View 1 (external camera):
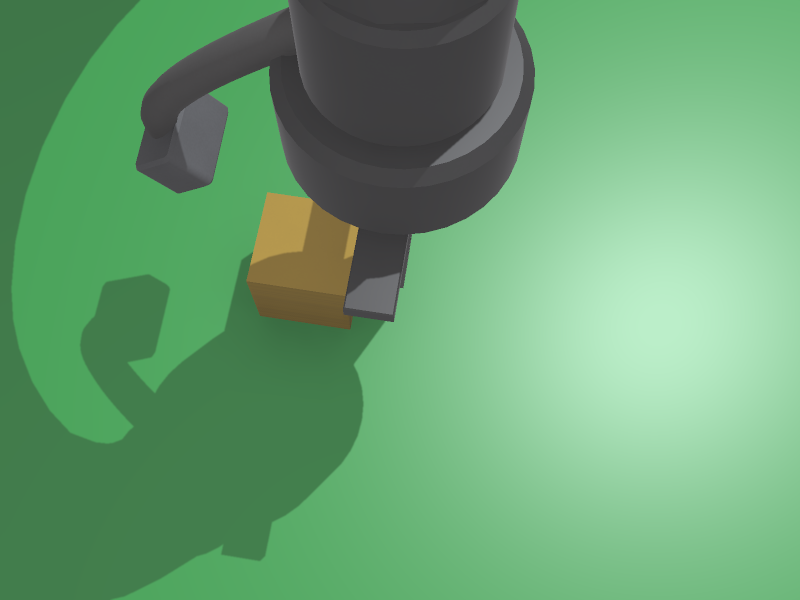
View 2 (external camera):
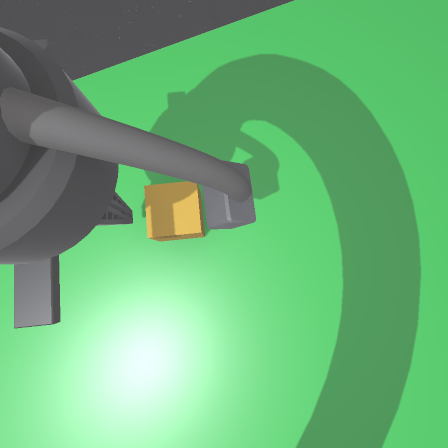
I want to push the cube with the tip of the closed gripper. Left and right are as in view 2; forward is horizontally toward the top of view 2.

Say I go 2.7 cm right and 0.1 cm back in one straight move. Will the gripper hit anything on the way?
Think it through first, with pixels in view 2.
Path of the gripper's tip: [129, 217] to [158, 218]
Height above the table: 2.4 cm to 2.4 cm
After 1.8 cm, a finger hits the cube at [146, 212].
Answer: Yes.
